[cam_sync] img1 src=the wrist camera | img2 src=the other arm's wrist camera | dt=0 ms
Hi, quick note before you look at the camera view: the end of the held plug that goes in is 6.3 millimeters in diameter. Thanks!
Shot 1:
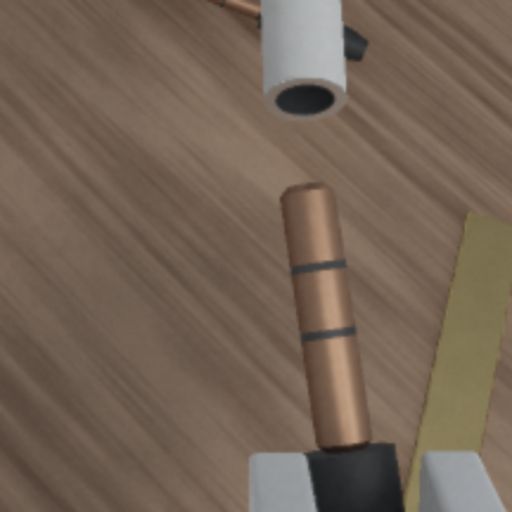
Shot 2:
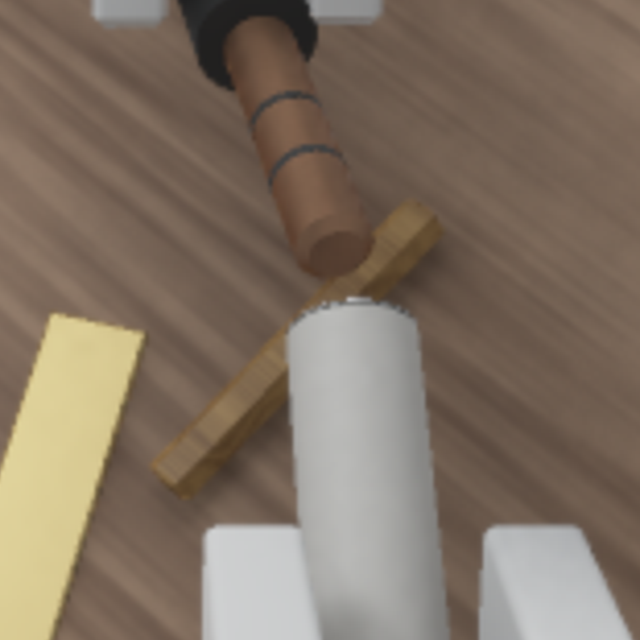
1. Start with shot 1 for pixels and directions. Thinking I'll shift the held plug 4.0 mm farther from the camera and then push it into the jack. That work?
Not yet. That move goes the wrong way. Swing the held plug's back end 6° left and 21° closer to the camera, pivoting on its leading end. Move the held plug 4.0 mm closer to the camera. Then push it straight in.
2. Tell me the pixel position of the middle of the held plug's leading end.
(305, 185)
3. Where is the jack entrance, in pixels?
(305, 99)
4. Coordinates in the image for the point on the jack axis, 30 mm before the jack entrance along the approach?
(317, 347)
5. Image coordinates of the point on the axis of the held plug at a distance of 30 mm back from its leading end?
(345, 450)
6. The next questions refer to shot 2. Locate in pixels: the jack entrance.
(351, 332)
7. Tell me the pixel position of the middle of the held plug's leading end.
(337, 254)
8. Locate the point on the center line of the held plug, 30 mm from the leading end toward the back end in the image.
(256, 41)
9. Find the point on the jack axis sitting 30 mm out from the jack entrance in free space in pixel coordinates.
(323, 2)
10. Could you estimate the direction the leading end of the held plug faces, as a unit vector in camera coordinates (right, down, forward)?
[0.16, 0.60, -0.78]
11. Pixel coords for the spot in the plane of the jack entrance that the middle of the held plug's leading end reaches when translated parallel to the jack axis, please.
(346, 358)
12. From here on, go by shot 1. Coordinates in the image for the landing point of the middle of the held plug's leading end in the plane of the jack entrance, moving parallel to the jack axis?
(302, 117)
